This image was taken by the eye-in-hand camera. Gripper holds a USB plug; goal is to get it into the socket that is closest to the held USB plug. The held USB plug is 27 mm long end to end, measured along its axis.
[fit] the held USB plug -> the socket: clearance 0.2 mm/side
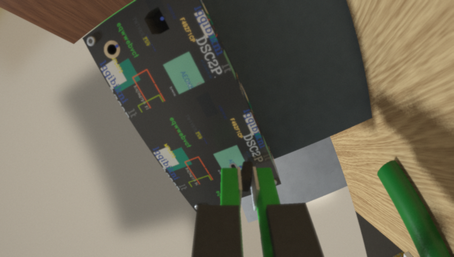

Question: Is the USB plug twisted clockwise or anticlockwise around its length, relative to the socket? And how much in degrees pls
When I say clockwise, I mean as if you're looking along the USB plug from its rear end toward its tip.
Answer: 25° clockwise

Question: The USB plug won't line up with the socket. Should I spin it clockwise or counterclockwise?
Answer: Spin it 25° counterclockwise.

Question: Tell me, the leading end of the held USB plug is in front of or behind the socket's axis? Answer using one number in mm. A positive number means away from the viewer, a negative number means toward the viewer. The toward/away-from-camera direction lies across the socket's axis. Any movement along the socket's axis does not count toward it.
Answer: -4.3

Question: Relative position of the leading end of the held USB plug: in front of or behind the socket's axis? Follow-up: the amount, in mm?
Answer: 4.3 mm in front

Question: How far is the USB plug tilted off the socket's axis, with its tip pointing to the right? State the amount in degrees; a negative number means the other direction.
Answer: 9

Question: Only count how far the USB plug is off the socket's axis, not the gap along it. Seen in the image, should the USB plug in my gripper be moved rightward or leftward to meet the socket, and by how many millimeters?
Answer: Leftward, 10.1 mm

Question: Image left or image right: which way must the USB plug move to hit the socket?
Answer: Image left

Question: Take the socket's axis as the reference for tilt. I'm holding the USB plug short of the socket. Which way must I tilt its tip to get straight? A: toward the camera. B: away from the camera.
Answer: A

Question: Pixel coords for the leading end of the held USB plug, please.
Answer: (248,163)

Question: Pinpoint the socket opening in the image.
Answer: (234,168)

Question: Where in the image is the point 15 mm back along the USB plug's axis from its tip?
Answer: (246,174)

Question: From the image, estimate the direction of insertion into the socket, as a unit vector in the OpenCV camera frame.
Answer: [-0.01, -0.46, 0.89]

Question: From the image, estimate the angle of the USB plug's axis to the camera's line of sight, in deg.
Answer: 31

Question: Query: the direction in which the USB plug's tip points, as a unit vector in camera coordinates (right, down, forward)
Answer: [0.15, -0.38, 0.91]

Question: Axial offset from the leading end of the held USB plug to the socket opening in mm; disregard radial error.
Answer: 0.6 mm

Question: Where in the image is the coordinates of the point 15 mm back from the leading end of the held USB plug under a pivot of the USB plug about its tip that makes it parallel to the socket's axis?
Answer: (250,176)

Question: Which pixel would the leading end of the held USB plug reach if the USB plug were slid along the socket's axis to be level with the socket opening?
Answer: (248,162)
